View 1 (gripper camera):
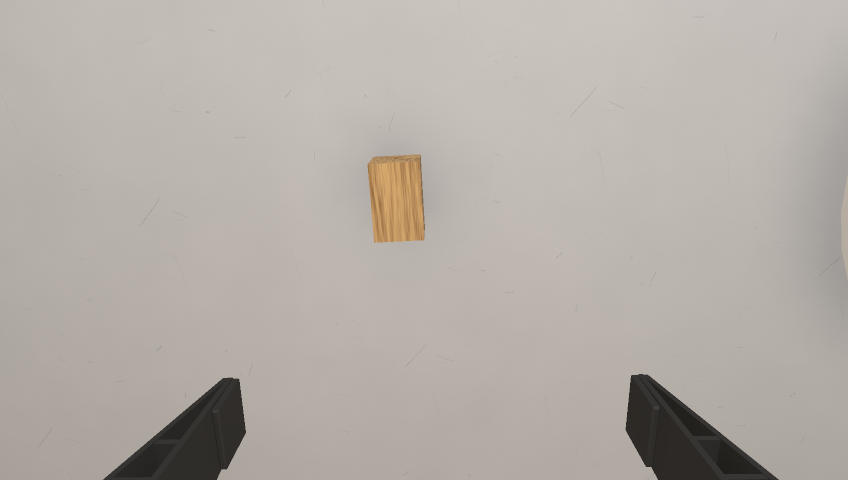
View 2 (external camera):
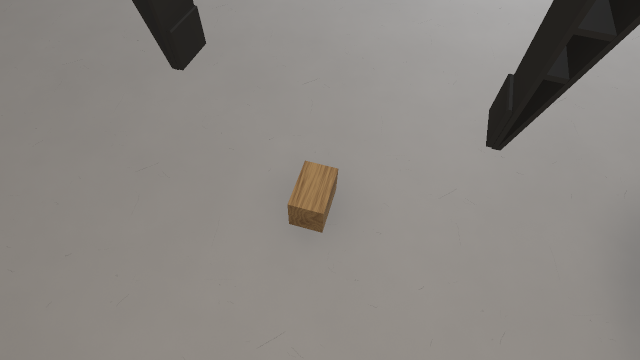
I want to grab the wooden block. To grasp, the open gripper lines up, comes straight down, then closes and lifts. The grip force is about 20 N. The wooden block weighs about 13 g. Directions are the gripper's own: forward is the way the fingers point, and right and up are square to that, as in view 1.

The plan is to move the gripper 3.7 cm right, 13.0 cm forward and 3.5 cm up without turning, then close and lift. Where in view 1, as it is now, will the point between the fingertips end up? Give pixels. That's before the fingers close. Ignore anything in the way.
(507, 190)

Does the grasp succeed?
No.

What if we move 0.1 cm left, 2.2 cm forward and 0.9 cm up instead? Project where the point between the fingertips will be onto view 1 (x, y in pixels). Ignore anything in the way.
(431, 338)

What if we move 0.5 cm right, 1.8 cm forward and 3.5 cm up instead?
(450, 266)

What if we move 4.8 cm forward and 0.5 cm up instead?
(433, 316)

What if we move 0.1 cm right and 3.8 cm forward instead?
(436, 341)
